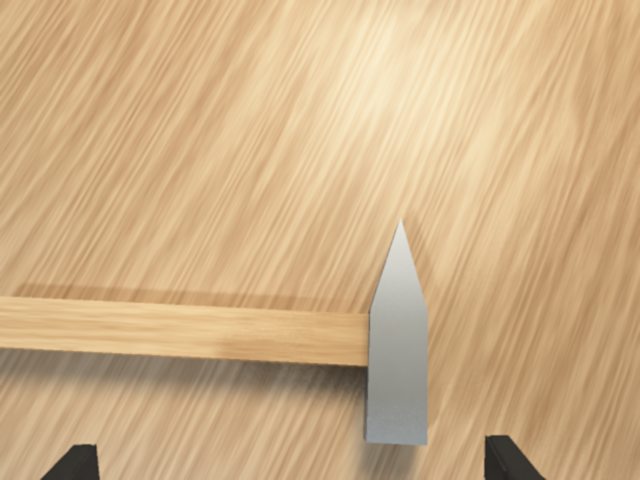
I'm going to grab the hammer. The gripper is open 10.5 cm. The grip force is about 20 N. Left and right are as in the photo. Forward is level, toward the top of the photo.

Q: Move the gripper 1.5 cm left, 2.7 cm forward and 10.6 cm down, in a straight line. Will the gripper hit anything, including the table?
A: Yes.

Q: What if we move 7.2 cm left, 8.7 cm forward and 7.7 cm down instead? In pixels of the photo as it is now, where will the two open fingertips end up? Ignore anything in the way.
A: [19, 233] and [258, 227]
